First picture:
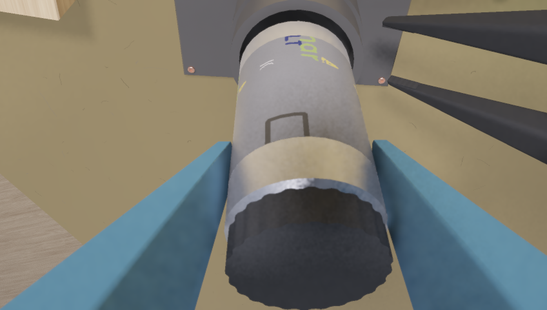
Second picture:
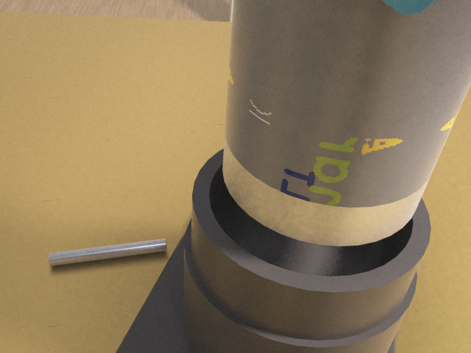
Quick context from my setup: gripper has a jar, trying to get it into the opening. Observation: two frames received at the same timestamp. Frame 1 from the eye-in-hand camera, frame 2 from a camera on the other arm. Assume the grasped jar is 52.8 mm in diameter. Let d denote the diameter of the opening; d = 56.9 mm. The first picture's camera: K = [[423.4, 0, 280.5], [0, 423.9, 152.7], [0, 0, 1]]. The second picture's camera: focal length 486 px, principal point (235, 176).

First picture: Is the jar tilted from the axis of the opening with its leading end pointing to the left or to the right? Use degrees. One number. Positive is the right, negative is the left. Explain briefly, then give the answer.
Leading end at (294, 70)
50 mm back along its center line: (299, 139)
If it were straight, that would be at (293, 140)
The difference has a component of 5.6 px to the right
At about 2.5 px/mm, that's 5.6 / 2.5 = 2.2 mm
Its back end leans asin(2.2 / 50) = 3° that way, so its leading end points to the left
Answer: -3

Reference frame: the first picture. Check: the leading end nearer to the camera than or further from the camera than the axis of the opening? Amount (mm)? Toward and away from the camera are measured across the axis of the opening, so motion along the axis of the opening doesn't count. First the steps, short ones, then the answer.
The first picture: leading end at (294, 70), opening at (296, 64)
The second picture: leading end at (318, 178), opening at (310, 197)
Let g be the gap along the axis, d the offset away from the first picture's camera, and s the offset to the right in the first picture
s ≈ -0.8 mm
In the first picture it looks 2.8 mm out along the axis: 0.54 g + 0.84 d = 2.8
In the second picture it looks 5.8 mm out along the axis: 0.78 g - 0.01 d - 0.63 s = 5.8
Solving: g = 6.8 mm, d = -1.0 mm
Answer: 1.0 mm nearer

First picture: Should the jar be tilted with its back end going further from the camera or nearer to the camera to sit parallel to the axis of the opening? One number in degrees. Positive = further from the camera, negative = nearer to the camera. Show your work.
Leading end at (294, 70)
50 mm back along its center line: (299, 139)
If it were straight, that would be at (293, 140)
The difference has a component of 0.5 px nearer to the camera
At about 1.84 px/mm, that's 0.5 / 1.84 = 0.3 mm
Its back end leans asin(0.3 / 50) = 0° that way
Answer: 0
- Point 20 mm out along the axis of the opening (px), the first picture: (296, 87)
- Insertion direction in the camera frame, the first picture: [0.03, -0.70, 0.71]
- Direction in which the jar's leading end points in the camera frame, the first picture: [-0.02, -0.70, 0.72]
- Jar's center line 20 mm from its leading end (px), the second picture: (332, 117)
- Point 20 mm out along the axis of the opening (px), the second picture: (323, 138)
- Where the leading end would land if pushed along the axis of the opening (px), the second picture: (313, 196)
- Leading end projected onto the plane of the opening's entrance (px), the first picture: (294, 62)
